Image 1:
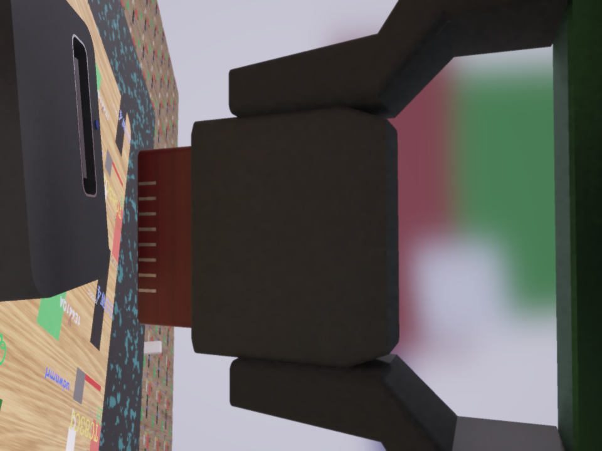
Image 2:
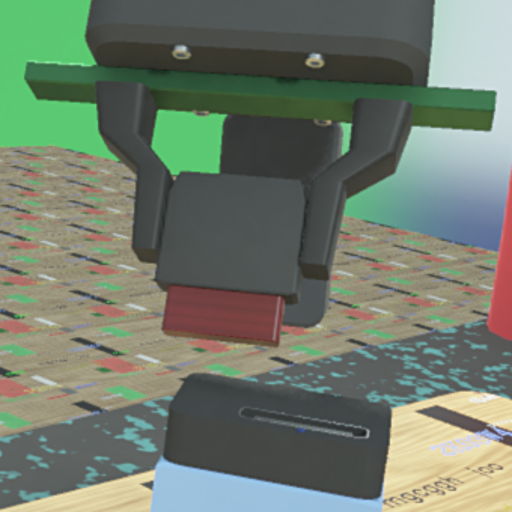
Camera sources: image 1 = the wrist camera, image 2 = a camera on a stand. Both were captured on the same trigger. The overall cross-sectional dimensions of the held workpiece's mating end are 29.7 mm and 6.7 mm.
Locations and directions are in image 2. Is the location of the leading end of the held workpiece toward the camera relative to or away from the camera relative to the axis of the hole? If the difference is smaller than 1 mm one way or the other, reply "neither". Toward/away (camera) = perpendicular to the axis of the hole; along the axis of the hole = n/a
Away
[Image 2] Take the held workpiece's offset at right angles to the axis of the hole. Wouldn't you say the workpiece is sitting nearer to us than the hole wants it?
No
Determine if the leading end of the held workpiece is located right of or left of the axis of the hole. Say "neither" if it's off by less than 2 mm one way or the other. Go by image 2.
Left
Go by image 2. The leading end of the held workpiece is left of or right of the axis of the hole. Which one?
Left
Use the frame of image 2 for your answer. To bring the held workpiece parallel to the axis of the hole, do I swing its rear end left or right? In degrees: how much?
Right, 1°
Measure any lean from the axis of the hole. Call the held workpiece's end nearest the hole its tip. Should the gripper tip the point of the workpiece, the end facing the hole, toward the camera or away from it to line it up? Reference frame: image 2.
Away from it
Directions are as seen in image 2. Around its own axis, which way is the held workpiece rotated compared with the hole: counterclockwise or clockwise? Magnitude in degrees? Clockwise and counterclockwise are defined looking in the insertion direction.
Clockwise, 2°
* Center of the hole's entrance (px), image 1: [84, 118]
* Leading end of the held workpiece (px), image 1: [149, 236]
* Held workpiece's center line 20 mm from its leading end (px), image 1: [252, 236]
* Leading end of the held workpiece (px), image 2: [220, 338]
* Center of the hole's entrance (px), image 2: [303, 422]
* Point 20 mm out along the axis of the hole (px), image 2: [315, 343]
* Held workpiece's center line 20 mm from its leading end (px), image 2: [230, 263]
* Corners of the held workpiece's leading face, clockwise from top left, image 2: [160, 329], [277, 342], [279, 348], [164, 335]
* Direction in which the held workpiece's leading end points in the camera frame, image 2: [-0.15, 0.95, -0.27]
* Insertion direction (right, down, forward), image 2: [-0.11, 0.97, 0.21]
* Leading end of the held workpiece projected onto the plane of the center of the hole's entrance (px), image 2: [213, 390]
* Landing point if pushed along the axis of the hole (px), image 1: [68, 242]
